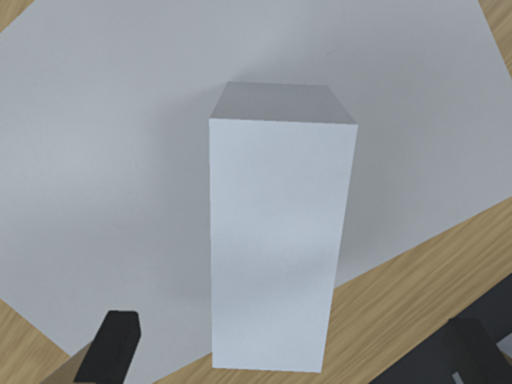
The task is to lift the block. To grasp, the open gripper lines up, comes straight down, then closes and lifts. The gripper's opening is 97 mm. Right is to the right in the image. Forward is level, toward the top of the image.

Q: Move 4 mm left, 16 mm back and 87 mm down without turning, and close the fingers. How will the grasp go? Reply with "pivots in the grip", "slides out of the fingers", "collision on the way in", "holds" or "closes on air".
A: holds
